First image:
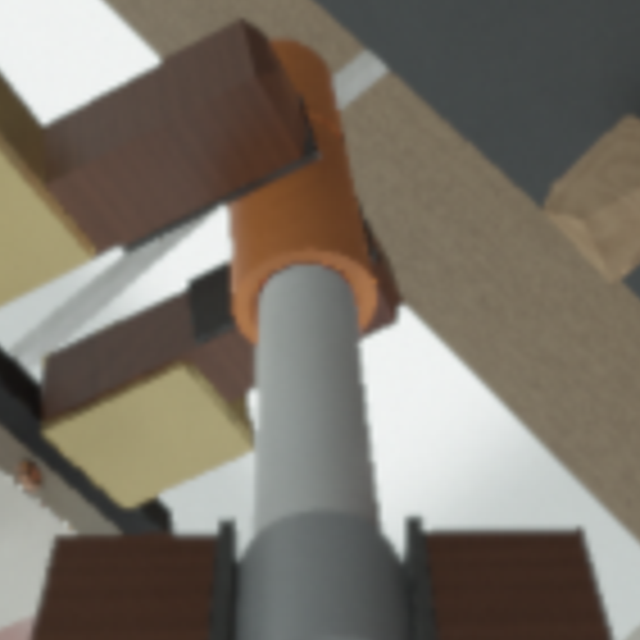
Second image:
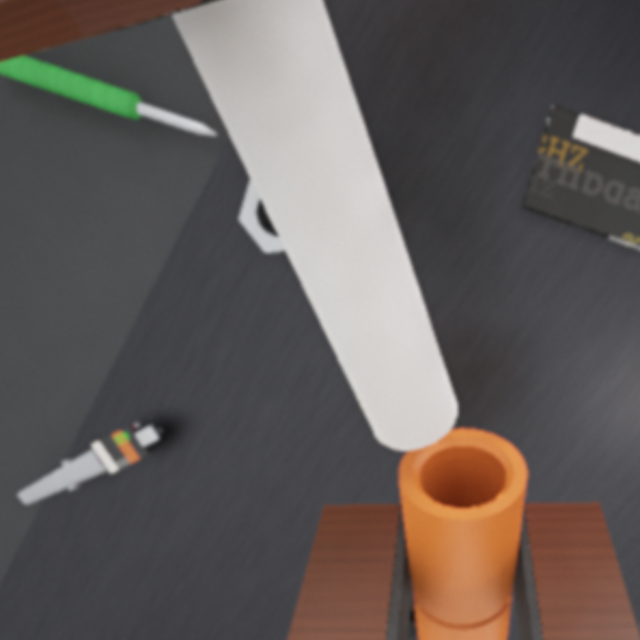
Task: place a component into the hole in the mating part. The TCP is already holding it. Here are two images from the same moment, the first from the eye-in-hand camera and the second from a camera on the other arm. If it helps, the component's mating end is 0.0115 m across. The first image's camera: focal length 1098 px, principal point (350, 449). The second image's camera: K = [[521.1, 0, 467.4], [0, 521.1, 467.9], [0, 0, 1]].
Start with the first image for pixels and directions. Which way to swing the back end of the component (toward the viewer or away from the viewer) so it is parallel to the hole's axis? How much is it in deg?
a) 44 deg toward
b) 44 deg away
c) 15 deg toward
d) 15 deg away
d
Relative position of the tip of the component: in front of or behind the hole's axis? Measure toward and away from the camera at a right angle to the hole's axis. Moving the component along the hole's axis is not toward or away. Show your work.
The first image: leading end at (307, 304), hole at (305, 305)
The second image: leading end at (418, 424), hole at (462, 470)
Let g be the gap along the axis, d the offset away from the first image's camera, and s the offset to the right in the first image
s ≈ 0.3 mm
In the first image it looks 0.0 mm out along the axis: 0.7 g + 0.72 d = 0.0
In the second image it looks 6.3 mm out along the axis: 0.71 g - 0.22 d + 0.67 s = 6.3
Solving: g = 6.6 mm, d = -6.4 mm
So: in front
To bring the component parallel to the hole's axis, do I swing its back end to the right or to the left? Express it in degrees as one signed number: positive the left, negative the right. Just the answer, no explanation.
-3
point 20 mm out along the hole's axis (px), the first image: (323, 427)
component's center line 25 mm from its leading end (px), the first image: (313, 430)
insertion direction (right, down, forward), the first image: [-0.13, -0.78, 0.62]
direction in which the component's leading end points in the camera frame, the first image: [-0.05, -0.60, 0.80]
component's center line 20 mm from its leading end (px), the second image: (361, 285)
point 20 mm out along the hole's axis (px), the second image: (463, 347)
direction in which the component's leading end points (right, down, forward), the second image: [0.25, 0.71, 0.66]
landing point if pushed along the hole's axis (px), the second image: (421, 459)
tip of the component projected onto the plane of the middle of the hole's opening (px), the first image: (302, 266)
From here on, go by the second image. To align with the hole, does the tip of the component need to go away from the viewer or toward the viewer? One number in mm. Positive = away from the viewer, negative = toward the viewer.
-2.7
